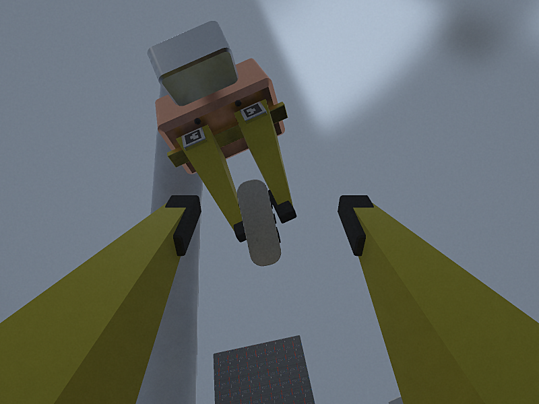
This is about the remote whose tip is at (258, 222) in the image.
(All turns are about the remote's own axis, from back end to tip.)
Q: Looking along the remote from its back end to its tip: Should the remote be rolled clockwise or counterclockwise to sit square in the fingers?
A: clockwise
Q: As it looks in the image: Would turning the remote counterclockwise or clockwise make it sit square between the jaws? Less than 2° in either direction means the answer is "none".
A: counterclockwise
